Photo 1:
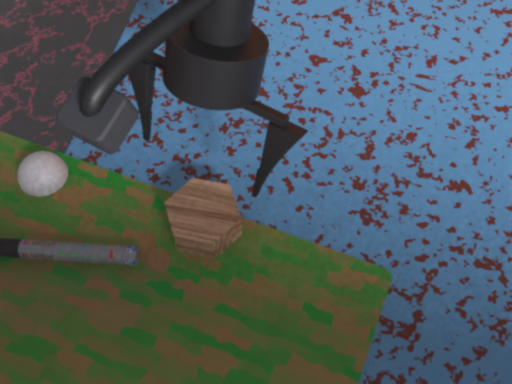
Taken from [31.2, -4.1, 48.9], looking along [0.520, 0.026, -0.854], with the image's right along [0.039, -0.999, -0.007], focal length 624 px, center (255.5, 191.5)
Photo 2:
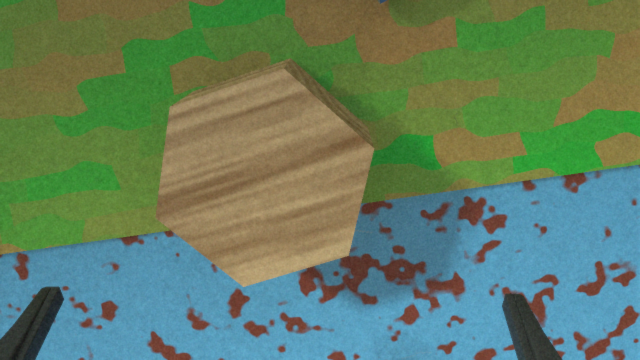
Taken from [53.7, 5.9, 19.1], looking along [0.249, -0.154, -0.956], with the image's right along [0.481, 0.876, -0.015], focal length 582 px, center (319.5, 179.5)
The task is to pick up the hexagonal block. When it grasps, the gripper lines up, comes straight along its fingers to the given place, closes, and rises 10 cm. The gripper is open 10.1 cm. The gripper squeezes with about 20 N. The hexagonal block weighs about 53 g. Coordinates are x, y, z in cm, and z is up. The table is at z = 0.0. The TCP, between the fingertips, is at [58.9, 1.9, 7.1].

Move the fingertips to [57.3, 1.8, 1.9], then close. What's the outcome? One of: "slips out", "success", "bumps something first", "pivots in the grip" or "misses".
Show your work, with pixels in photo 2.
Open fingertips: [105, 172] and [434, 176]
Their height above the table: 1.9 cm
Way in: clear.
The fingers overlap it by 1.2 cm from their tips.
Width at the pads: 6.0 cm
Once gripped, the pads press on it about 10° from head-on.
Weight: about 53 g
Center of mass: [267, 169]
The pads can hold that.
Answer: success

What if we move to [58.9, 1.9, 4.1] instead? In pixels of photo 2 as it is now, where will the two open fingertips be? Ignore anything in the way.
[109, 240] and [472, 245]

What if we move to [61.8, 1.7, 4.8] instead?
[154, 336] and [515, 342]

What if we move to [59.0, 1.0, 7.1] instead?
[35, 312] and [470, 319]
